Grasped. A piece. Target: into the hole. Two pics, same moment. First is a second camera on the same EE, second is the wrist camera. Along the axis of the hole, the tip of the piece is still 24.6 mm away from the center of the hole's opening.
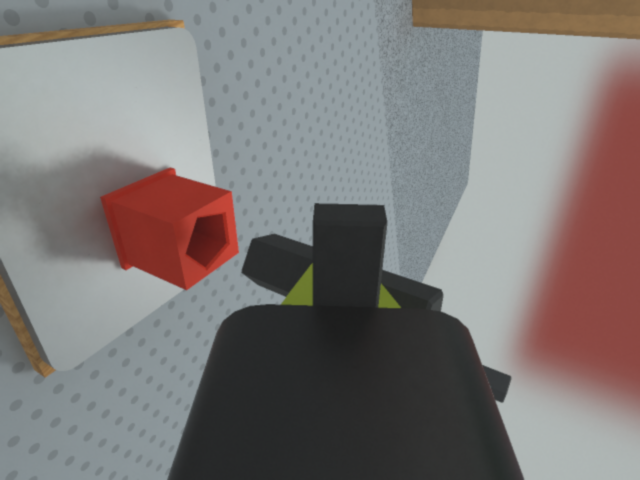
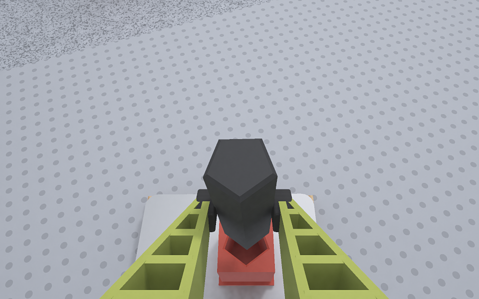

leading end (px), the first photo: (258, 257)
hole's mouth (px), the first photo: (209, 239)
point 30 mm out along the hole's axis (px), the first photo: (268, 261)
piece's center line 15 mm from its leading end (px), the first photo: (289, 269)
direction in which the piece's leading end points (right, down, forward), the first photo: [-0.83, -0.27, 0.48]
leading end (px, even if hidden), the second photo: (246, 226)
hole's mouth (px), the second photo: (245, 241)
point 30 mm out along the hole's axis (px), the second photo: (245, 225)
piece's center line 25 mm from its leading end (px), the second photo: (245, 211)
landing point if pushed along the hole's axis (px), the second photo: (247, 239)
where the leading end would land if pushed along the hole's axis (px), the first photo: (211, 240)
